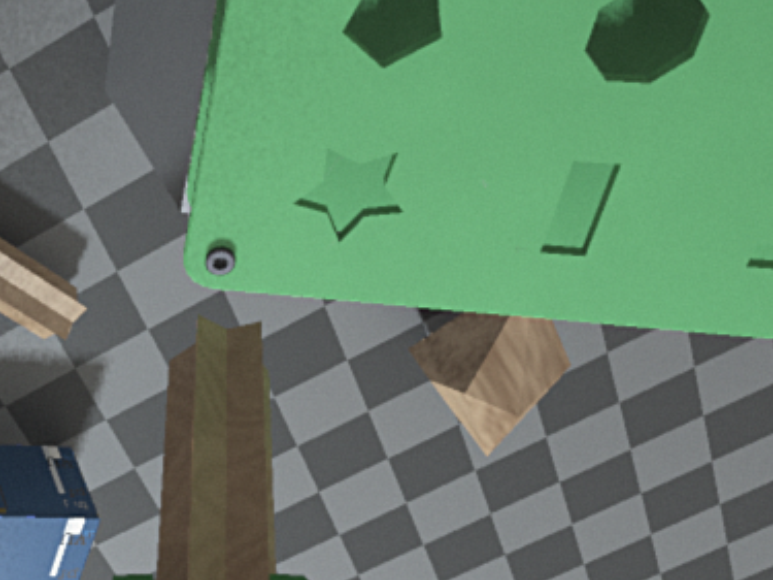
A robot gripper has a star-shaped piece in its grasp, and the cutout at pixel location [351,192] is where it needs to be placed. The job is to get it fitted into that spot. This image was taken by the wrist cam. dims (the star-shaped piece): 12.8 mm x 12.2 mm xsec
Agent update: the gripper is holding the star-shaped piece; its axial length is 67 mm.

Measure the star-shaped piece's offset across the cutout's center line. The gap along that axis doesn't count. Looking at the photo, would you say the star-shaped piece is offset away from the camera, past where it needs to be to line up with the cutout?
Yes

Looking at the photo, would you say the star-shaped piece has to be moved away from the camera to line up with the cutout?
No

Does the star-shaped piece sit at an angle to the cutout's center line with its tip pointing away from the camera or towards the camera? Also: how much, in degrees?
0°

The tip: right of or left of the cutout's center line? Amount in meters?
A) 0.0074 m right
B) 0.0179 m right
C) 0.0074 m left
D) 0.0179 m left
D

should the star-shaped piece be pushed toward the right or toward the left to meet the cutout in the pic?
toward the right

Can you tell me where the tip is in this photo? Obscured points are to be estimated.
(221, 350)

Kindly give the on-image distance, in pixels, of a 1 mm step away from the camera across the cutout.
6.3

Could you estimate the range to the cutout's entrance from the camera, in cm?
21.9 cm

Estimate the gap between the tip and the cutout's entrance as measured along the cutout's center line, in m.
0.0363

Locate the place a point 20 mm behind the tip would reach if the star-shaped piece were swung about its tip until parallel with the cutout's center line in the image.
(220, 444)

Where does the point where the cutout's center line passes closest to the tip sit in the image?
(369, 331)
